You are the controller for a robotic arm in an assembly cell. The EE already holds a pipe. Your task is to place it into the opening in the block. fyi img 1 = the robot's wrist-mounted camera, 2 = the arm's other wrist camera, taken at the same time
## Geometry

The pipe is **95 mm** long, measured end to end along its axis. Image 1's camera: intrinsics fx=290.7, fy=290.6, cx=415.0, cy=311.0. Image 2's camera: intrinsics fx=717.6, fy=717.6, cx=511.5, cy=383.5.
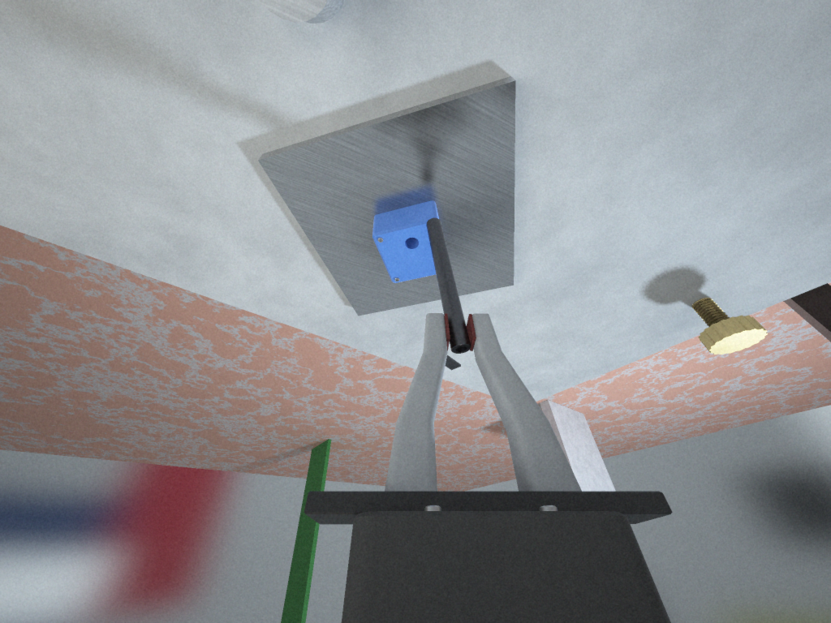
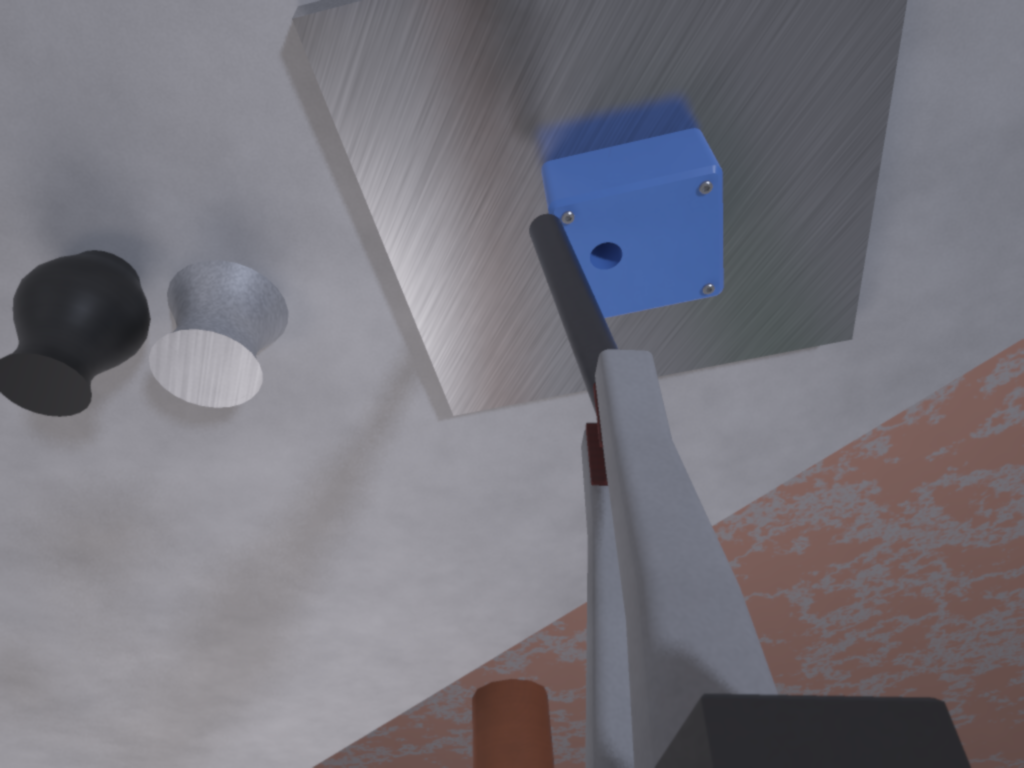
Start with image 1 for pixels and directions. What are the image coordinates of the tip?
[433, 223]
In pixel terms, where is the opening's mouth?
[411, 243]
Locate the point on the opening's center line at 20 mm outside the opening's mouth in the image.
[412, 260]
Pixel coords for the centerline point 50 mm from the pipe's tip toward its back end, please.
[445, 279]
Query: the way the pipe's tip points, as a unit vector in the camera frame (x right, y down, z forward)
[-0.11, -0.82, 0.56]
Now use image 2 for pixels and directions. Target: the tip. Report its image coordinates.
[545, 229]
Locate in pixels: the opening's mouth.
[606, 256]
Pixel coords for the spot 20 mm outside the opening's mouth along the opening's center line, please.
[616, 294]
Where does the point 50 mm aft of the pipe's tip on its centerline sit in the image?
[586, 328]
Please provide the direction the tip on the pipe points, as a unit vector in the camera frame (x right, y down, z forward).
[-0.16, -0.64, 0.75]
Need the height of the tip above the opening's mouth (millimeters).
7.5 mm
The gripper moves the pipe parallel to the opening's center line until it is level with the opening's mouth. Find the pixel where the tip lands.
[543, 215]
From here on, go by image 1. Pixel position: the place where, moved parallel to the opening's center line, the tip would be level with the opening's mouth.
[432, 217]
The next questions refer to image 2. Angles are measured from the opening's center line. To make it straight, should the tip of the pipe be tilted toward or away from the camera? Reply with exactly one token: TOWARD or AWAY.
TOWARD
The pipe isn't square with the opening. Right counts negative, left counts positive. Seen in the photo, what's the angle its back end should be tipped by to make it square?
7°
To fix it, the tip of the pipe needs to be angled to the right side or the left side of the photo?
It needs to be angled to the right side.
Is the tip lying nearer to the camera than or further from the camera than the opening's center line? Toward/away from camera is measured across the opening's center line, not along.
Nearer
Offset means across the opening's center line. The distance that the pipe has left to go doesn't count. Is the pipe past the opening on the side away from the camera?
No
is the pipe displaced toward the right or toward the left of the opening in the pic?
toward the left
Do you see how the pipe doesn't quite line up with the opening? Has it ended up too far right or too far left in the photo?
It's ended up too far left.
